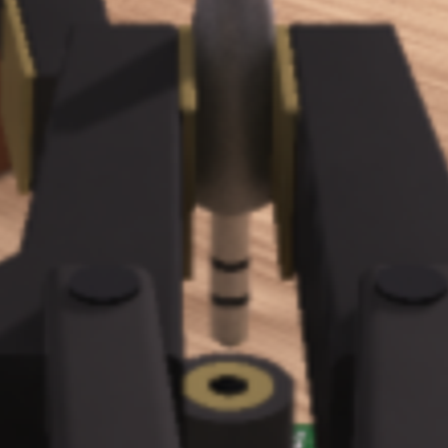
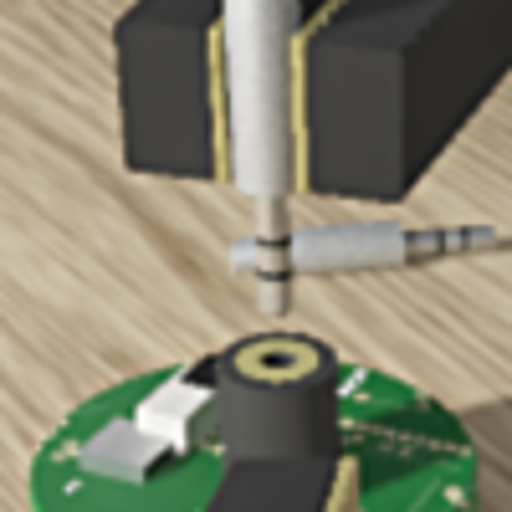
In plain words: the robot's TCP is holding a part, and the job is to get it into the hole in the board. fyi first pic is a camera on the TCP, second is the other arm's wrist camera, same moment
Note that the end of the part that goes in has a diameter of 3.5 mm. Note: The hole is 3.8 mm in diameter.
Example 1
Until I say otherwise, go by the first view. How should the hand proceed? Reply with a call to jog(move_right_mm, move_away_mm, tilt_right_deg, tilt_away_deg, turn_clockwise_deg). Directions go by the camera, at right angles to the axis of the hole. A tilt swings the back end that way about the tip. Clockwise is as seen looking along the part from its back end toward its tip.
jog(0.0, 0.7, 0, 0, 0)
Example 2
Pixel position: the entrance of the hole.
[228, 385]
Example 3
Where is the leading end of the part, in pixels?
[229, 340]
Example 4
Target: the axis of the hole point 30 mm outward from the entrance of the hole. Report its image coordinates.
[232, 77]
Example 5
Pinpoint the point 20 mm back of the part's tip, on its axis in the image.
[232, 134]
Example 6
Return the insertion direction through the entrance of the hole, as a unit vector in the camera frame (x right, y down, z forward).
[0.00, 0.92, 0.40]
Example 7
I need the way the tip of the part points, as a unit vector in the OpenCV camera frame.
[0.00, 0.92, 0.40]
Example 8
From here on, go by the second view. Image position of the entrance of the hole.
[277, 360]
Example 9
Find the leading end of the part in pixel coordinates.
[277, 312]
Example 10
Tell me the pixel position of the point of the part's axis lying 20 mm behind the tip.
[267, 122]
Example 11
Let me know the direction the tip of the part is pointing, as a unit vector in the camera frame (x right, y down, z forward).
[-0.04, 0.83, 0.56]
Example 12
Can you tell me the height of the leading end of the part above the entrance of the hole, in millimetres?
5 mm
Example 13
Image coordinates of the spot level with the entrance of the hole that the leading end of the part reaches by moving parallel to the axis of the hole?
[279, 356]
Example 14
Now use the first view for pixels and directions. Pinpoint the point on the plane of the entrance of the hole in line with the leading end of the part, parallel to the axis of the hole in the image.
[228, 390]
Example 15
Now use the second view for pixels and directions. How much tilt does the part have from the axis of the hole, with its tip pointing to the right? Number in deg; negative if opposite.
0
